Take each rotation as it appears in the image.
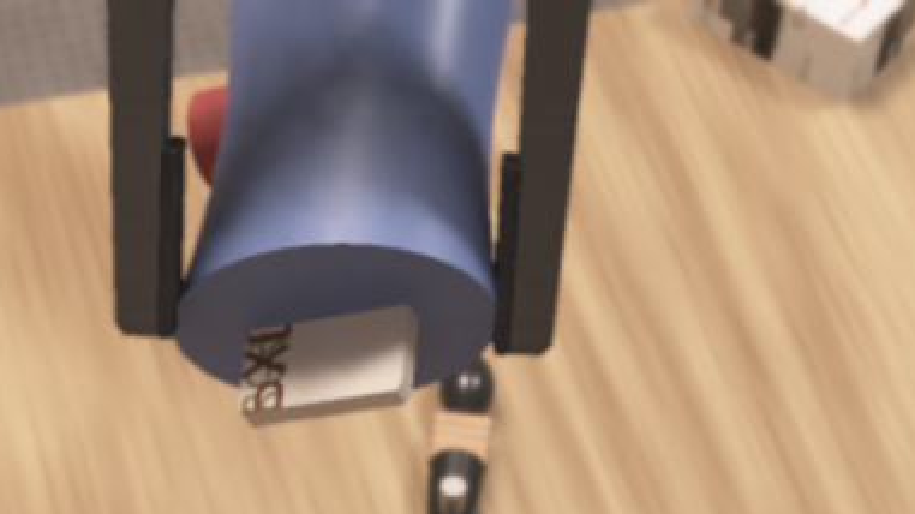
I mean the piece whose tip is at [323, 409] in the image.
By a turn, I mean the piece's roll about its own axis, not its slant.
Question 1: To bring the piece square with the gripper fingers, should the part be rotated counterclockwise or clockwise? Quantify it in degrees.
22.6 deg clockwise
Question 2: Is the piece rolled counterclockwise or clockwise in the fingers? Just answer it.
Counterclockwise
